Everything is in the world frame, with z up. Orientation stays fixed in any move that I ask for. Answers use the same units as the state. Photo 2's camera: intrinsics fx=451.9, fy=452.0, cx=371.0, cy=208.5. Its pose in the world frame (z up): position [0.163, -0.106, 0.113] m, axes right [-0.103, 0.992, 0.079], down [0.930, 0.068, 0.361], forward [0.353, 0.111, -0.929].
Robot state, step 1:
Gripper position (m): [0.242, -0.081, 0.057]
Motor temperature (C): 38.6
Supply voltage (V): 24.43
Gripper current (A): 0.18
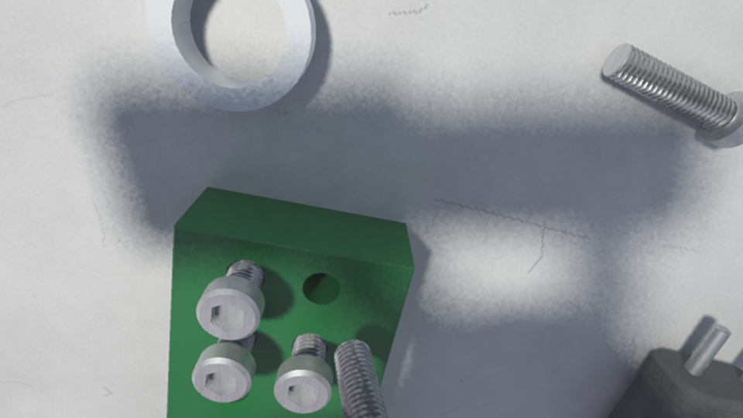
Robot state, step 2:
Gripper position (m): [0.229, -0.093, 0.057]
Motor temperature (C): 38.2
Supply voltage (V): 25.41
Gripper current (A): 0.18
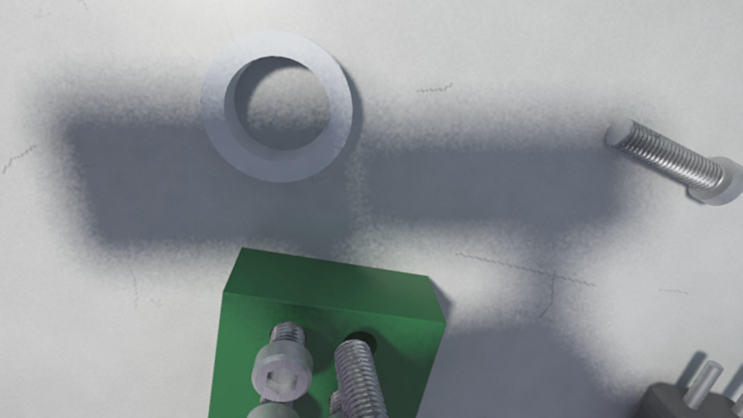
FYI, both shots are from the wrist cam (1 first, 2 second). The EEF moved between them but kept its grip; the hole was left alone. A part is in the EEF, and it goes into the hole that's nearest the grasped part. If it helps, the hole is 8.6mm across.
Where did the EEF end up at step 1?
[0.242, -0.081, 0.057]

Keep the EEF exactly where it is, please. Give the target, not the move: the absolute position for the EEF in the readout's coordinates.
[0.229, -0.093, 0.057]
